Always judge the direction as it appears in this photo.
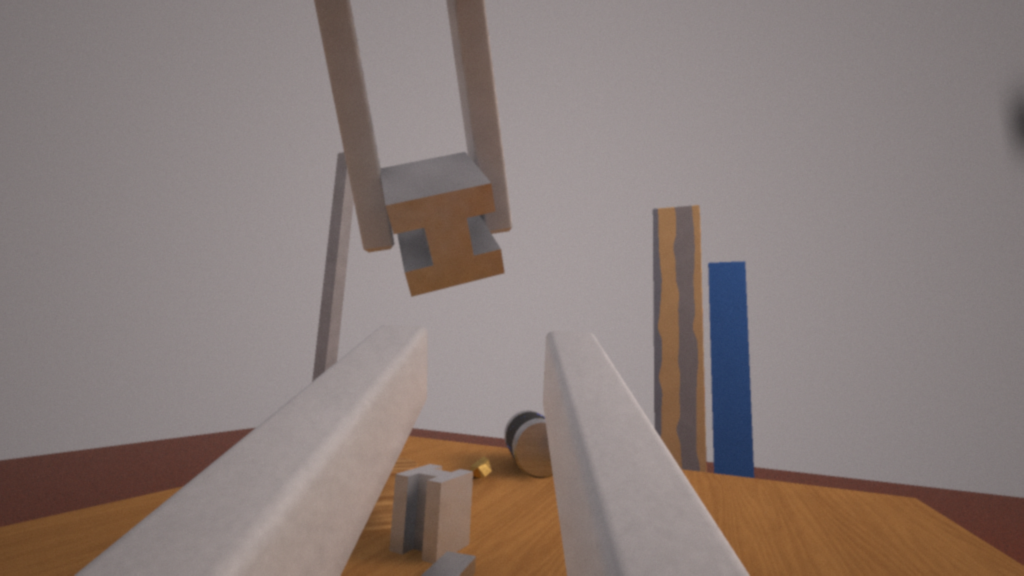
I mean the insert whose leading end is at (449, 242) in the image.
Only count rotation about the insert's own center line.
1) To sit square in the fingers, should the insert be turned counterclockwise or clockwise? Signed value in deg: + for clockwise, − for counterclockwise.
5

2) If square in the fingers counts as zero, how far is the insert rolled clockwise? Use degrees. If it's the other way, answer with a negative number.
-5
